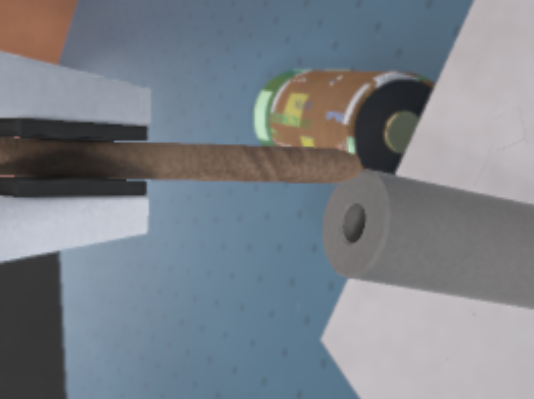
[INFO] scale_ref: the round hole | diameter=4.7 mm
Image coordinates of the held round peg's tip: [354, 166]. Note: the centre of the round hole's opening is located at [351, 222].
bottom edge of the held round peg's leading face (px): [354, 177]
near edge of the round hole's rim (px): [363, 225]
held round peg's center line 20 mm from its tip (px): [187, 161]
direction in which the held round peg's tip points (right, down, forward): [0.99, 0.03, 0.16]
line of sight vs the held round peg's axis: 62 degrees
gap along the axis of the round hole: 2.6 mm
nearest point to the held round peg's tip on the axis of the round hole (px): [332, 218]
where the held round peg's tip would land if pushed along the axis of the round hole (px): [373, 170]
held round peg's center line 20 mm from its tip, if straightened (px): [195, 132]
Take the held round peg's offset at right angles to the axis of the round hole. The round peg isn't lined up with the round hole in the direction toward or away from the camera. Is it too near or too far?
Too near
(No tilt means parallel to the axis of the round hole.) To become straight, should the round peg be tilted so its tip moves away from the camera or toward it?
It should be tilted so its tip moves away from the camera.
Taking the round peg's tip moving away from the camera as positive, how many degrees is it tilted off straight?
-4°
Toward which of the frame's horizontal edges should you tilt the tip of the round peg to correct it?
Toward the bottom edge
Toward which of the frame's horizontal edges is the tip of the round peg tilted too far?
Toward the top edge
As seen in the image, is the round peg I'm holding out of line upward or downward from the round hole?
upward
